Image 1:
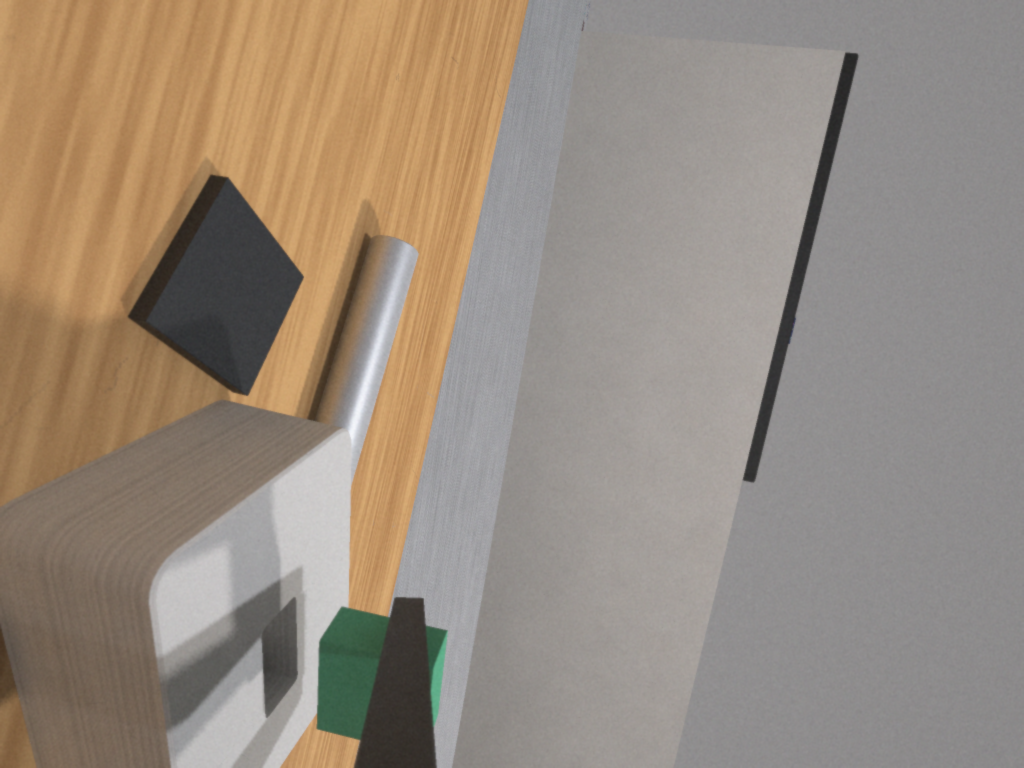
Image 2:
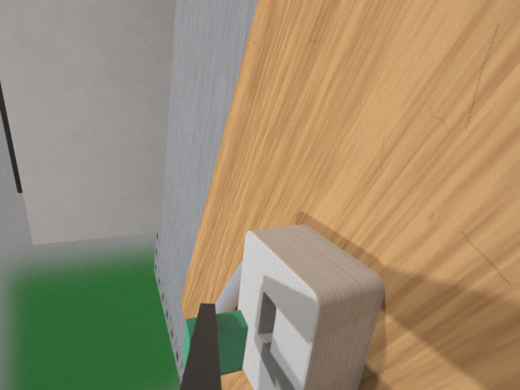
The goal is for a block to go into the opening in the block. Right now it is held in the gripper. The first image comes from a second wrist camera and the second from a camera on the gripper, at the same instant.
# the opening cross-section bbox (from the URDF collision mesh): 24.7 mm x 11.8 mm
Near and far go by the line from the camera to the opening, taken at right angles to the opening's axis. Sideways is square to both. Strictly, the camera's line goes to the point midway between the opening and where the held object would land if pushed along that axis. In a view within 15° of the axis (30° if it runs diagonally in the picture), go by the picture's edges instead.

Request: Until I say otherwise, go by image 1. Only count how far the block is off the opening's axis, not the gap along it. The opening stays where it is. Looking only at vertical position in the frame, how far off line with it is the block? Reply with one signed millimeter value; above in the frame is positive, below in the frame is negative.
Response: +1.0 mm
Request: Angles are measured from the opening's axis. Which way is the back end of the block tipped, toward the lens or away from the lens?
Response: Away from the lens
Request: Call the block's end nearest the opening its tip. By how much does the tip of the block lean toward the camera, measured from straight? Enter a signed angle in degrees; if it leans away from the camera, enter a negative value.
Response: 4°
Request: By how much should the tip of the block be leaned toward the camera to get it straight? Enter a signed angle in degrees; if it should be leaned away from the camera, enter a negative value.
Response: -4°
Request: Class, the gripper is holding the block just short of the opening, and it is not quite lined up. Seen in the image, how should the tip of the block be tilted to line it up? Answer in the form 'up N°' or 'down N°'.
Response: up 4°
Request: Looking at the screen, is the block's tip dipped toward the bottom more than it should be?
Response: Yes
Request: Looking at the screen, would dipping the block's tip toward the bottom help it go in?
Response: No
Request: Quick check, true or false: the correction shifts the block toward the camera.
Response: False
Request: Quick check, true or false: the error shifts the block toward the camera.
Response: True
